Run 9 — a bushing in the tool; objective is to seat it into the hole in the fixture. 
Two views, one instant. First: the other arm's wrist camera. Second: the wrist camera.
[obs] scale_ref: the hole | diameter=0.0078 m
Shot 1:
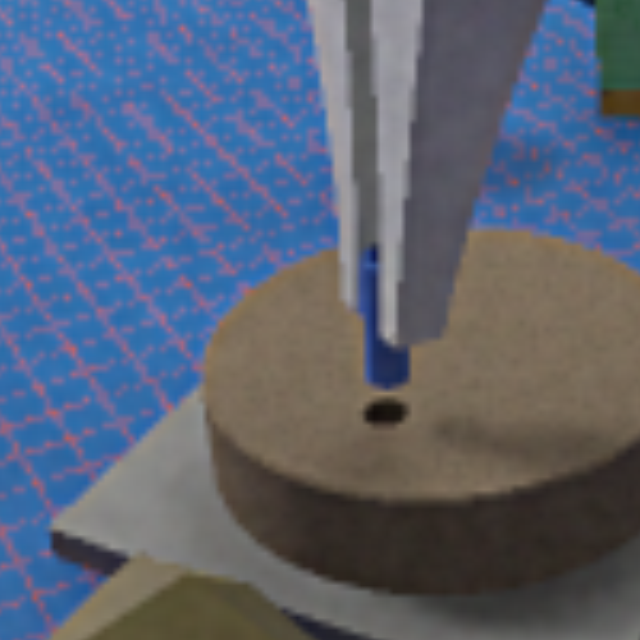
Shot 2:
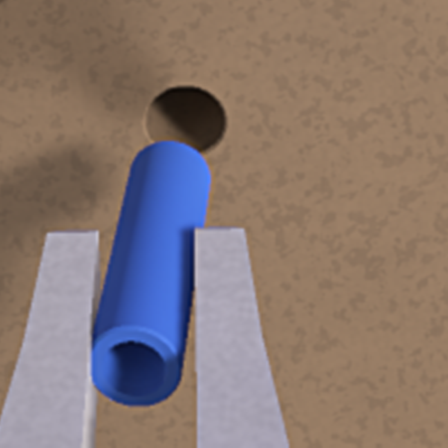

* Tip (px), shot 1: (388,374)
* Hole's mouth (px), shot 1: (386,411)
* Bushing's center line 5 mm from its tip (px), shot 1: (387,351)
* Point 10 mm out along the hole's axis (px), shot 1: (382,362)
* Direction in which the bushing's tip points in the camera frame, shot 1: [0.02, 0.79, 0.62]
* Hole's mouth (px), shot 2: (185,122)
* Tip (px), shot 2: (169,176)
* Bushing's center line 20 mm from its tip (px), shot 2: (141,331)
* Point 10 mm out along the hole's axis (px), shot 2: (185,187)
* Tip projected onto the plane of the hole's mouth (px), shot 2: (170,124)
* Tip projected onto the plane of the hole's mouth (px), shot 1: (391,415)
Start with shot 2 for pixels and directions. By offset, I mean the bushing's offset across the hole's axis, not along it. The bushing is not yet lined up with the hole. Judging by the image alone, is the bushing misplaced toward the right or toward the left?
Toward the left
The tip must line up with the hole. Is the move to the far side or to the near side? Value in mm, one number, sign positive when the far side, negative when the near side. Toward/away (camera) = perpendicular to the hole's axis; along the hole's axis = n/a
-0.2
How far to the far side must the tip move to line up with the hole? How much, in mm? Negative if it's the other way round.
-0.2
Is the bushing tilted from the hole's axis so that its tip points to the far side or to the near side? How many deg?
Far side, 0.3°
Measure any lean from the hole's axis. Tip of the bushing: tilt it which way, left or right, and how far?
6.2° to the left
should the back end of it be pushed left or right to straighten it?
right
